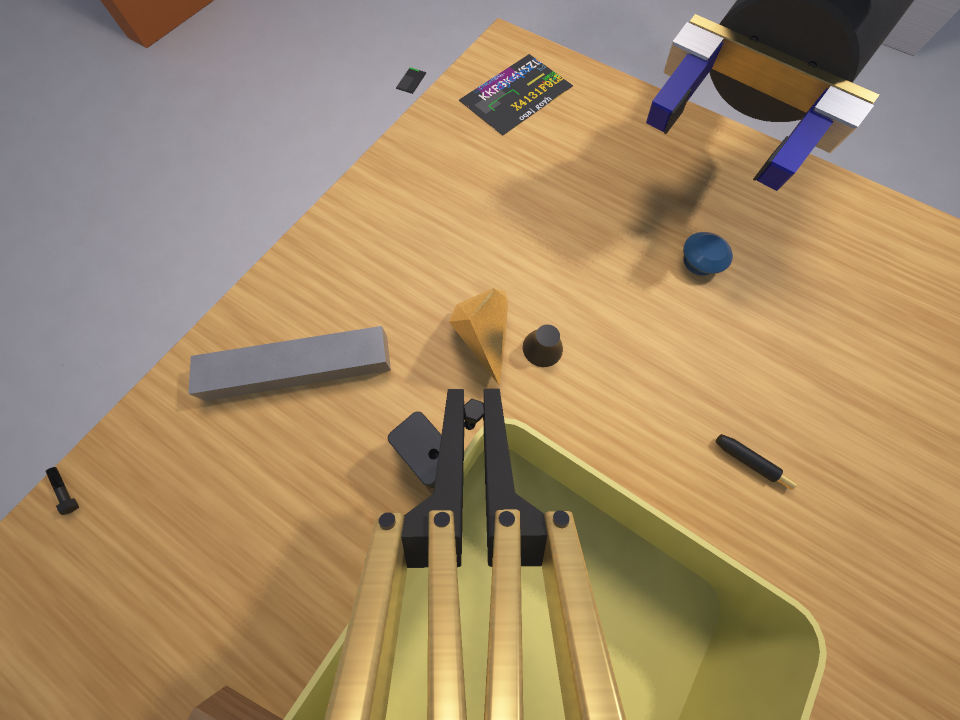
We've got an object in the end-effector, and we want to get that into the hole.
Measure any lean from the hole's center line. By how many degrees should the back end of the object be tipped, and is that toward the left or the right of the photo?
4°, toward the left.
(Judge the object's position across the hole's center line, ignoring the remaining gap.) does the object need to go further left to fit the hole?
yes
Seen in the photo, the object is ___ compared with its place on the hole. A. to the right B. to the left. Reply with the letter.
A
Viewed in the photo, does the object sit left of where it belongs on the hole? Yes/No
No
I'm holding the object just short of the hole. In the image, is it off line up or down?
up
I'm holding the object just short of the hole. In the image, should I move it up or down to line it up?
down
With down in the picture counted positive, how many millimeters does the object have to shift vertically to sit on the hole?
8 mm
